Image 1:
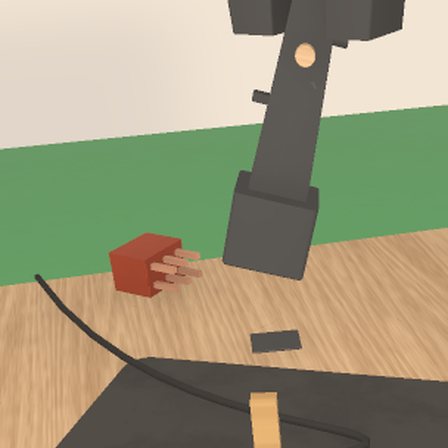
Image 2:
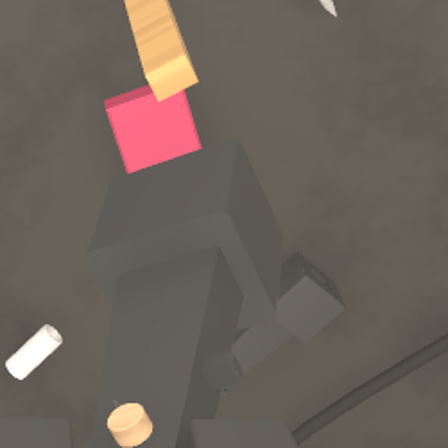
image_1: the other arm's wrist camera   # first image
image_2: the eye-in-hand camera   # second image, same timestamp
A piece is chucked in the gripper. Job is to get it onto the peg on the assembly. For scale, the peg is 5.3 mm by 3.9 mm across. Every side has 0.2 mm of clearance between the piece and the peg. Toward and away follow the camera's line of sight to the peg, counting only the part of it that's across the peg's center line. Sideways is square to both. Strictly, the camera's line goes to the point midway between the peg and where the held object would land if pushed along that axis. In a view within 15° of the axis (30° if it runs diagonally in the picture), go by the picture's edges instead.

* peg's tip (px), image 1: (263, 397)
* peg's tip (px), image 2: (171, 78)
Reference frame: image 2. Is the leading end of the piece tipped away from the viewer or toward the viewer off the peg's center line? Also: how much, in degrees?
toward, 3 degrees
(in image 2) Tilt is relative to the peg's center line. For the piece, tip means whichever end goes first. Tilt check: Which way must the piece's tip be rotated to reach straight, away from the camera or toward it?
The tip must be rotated 3° away from the camera.
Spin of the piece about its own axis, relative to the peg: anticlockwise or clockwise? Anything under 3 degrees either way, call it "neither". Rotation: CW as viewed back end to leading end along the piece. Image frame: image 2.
neither
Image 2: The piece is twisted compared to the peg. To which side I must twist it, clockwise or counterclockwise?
Counterclockwise
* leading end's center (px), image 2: (195, 210)
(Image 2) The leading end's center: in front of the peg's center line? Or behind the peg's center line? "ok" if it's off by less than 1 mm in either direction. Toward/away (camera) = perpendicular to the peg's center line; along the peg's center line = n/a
behind
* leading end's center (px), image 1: (264, 259)
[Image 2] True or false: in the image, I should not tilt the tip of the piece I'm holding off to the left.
False
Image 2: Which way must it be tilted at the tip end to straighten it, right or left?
left
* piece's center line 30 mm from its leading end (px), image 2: (157, 402)
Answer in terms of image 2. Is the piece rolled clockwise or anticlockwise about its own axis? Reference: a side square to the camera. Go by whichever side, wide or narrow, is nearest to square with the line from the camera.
anticlockwise
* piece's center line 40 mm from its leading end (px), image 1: (310, 27)
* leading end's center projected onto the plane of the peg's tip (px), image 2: (165, 108)
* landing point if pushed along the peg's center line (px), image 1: (275, 389)
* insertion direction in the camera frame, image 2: [0.02, -0.56, 0.83]
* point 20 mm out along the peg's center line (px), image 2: (193, 144)
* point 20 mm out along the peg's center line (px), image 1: (254, 307)
